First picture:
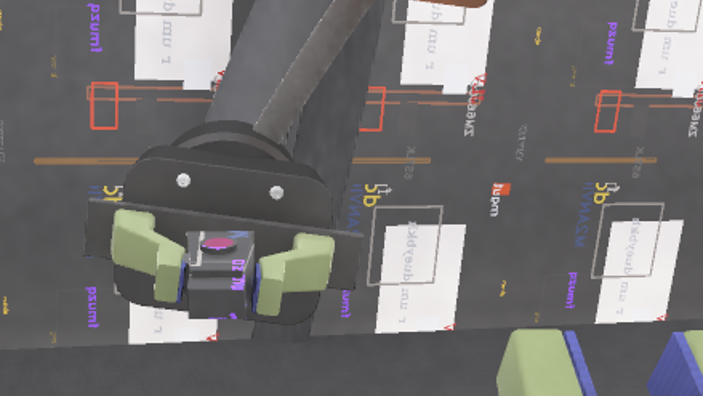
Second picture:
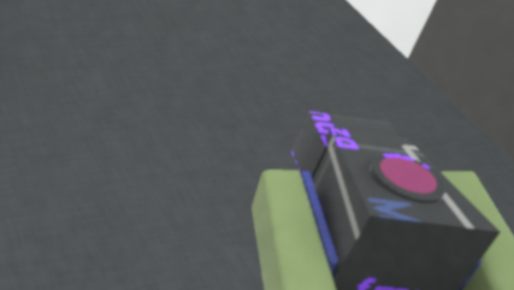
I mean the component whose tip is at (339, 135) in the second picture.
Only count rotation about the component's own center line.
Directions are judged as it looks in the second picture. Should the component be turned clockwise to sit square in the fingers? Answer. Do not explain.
no
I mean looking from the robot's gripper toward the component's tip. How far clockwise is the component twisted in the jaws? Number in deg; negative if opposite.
+8.8
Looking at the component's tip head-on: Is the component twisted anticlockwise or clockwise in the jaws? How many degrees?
anticlockwise, 8.8°
